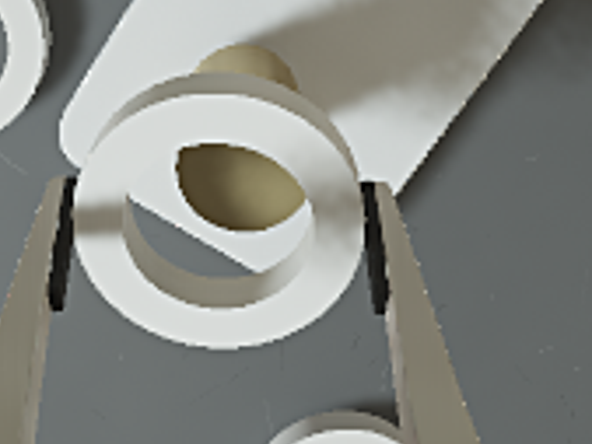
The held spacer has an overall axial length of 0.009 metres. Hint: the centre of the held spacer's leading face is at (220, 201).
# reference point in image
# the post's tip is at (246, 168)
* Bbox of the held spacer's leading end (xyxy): [83, 71, 361, 315]
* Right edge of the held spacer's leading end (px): (361, 202)
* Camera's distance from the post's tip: 15.9 cm
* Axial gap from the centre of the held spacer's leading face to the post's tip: 7 mm
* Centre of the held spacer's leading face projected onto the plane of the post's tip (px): (221, 185)
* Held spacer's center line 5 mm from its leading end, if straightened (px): (220, 214)
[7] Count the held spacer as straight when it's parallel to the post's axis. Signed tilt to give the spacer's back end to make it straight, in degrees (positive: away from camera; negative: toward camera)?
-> -6.9°
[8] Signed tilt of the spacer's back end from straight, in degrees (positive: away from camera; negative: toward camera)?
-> +6.9°
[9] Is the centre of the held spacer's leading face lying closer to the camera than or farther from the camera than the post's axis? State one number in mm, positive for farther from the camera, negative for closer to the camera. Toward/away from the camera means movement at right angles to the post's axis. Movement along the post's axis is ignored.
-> 3
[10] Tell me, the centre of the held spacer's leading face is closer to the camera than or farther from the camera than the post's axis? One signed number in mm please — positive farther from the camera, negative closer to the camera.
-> 3
